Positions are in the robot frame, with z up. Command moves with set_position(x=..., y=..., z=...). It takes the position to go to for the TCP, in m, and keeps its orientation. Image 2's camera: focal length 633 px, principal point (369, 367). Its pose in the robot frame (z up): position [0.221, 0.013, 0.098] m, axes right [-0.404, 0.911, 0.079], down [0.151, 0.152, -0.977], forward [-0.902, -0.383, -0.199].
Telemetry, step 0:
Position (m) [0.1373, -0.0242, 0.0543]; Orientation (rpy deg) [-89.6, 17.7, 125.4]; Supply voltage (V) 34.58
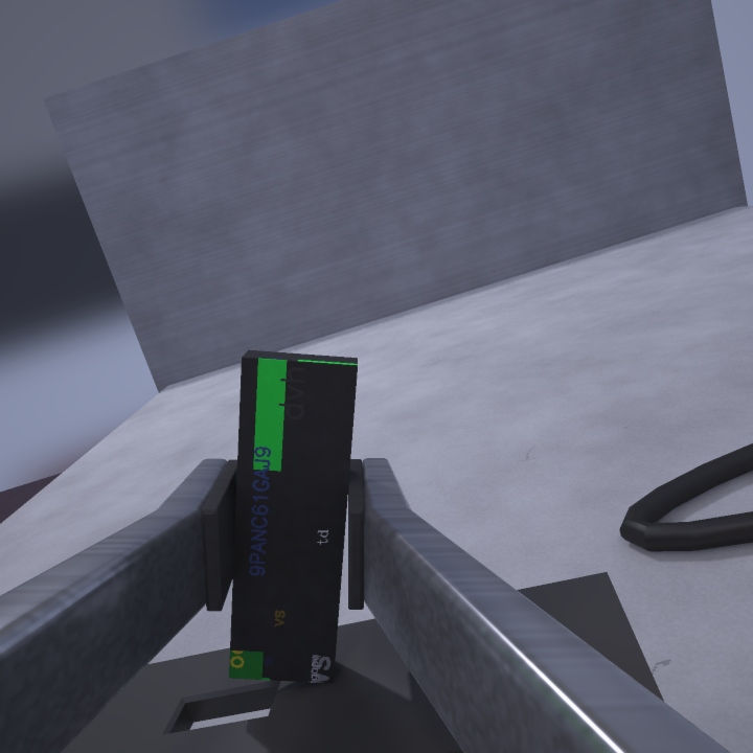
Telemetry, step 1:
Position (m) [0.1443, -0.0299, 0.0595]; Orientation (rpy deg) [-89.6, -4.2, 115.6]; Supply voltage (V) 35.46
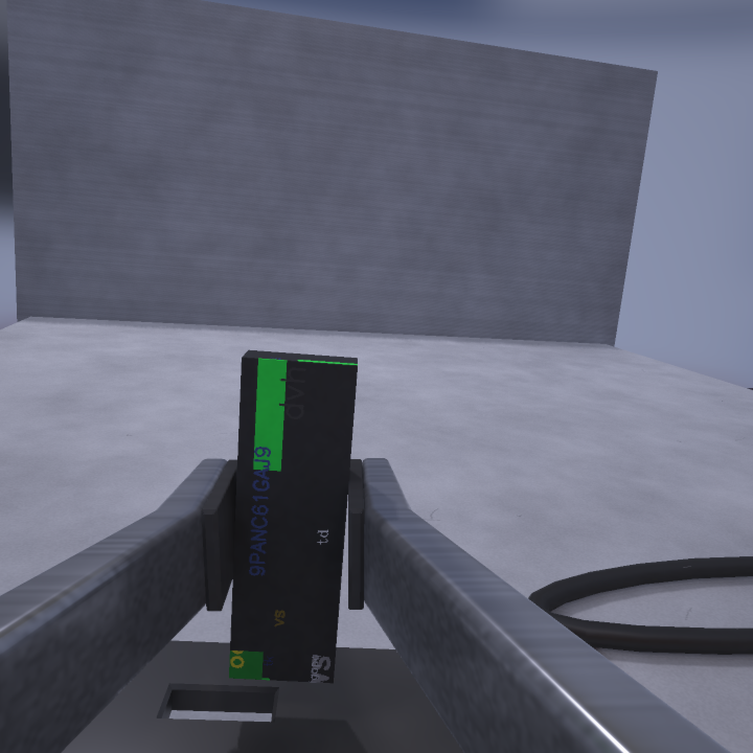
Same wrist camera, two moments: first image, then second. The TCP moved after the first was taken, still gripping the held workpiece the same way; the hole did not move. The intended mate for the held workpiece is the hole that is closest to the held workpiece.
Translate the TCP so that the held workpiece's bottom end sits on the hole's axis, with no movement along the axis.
set_position(x=0.1476, y=-0.0382, z=0.0595)
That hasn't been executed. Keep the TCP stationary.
set_position(x=0.1443, y=-0.0299, z=0.0595)
